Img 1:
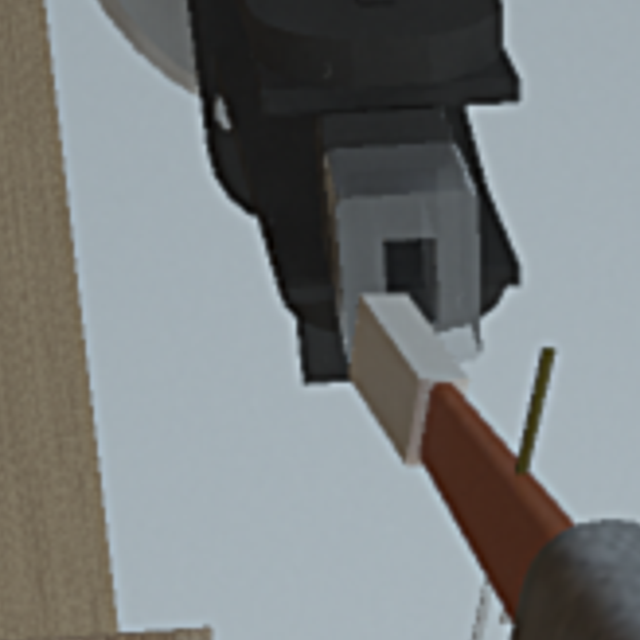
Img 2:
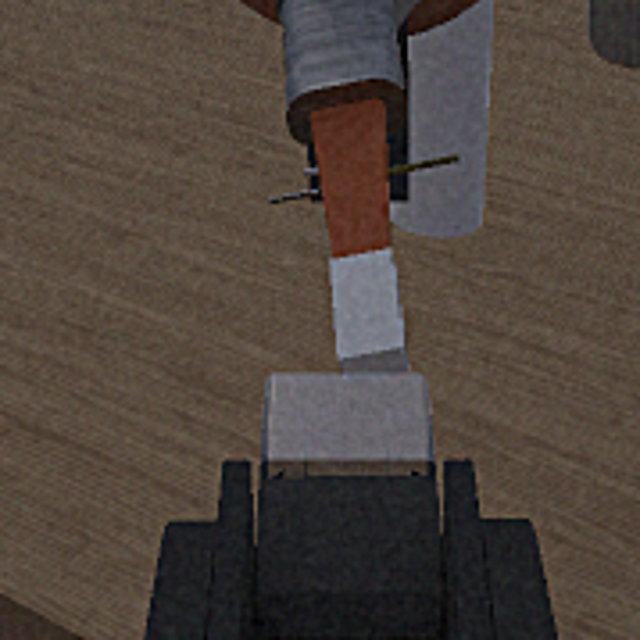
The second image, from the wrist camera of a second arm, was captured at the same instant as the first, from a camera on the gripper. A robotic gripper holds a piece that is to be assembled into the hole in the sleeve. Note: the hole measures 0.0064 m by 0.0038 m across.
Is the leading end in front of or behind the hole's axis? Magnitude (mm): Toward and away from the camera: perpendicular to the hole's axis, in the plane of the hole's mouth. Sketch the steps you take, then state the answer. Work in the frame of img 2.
Img 2: leading end at [373, 365], hole at [347, 429]
Img 1: leading end at [376, 335], hole at [411, 283]
Let g be the gap along the axis, d the offset away from img 2's camera, and s the offset to the right in img 2
s ≈ 2.4 mm
In img 2 it looks 5.2 mm out along the axis: 0.62 g - 0.78 d + 0.01 s = 5.2
In img 1 it looks -3.2 mm across the axis (right is positive): -0.97 d + 0.25 s = -3.2
Solving: g = 13.3 mm, d = 3.9 mm
Answer: behind, 3.9 mm
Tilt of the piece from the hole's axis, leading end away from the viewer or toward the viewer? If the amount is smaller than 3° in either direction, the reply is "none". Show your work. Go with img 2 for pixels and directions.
Leading end at [373, 365]
50 mm back along its center line: [338, 21]
If it were straight, that would be at [362, 100]
The difference has a component of 84.0 px toward the viewer
At about 7.74 px/mm, that's 84.0 / 7.74 = 10.9 mm
Its rear end leans asin(10.9 / 50) = 13° that way, so its leading end points away from the viewer
Answer: away
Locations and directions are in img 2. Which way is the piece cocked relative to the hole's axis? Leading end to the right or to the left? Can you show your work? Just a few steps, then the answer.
Leading end at [373, 365]
50 mm back along its center line: [338, 21]
If it were straight, that would be at [362, 100]
The difference has a component of 22.3 px to the left
At about 8.49 px/mm, that's 22.3 / 8.49 = 2.6 mm
Its rear end leans asin(2.6 / 50) = 3° that way, so its leading end points to the right
Answer: right
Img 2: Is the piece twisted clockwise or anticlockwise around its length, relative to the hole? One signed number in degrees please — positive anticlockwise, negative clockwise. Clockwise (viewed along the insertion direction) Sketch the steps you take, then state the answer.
Across its leading end, its midline runs from [341, 371] to [406, 359]
Matched to the hole, that would run from [340, 366] to [406, 363]
So it's rolled about 12° clockwise
Answer: -12
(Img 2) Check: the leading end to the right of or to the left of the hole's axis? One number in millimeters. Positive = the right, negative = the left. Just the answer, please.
2.4
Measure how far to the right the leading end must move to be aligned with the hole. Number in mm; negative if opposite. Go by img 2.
-2.4
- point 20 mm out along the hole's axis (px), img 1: [449, 411]
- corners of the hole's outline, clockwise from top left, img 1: [383, 241], [435, 238], [438, 323], [388, 327]
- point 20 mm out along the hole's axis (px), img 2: [345, 283]
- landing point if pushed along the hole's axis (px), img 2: [378, 470]
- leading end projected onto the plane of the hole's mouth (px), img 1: [356, 254]
